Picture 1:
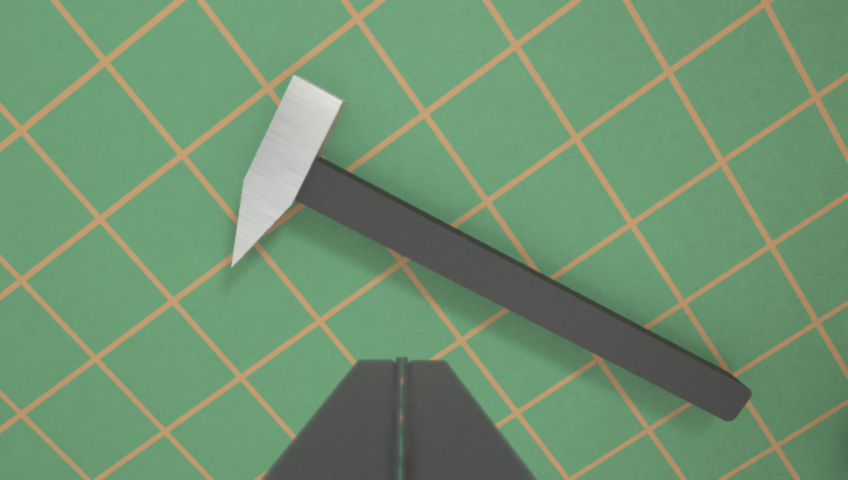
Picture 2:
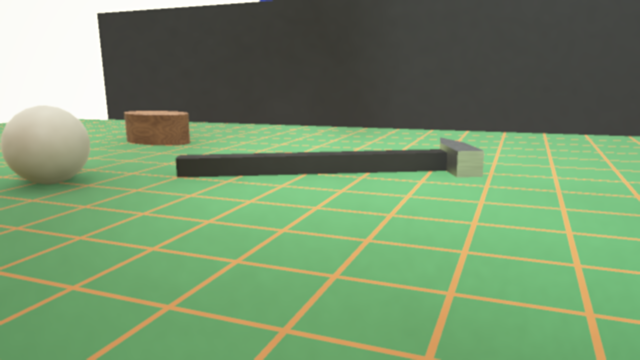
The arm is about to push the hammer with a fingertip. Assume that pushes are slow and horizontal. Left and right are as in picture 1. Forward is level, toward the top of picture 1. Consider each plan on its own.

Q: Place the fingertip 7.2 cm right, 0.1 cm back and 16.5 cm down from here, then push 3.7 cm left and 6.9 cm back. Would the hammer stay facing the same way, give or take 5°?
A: No

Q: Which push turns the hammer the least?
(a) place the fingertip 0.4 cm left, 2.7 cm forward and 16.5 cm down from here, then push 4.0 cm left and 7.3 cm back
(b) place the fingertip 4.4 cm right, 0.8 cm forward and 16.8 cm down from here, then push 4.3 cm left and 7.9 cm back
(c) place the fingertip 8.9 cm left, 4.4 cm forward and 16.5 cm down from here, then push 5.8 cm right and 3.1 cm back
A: (c)

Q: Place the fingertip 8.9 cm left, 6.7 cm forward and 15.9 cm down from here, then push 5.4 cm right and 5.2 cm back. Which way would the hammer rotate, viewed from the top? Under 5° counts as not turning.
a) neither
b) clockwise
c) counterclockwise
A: a
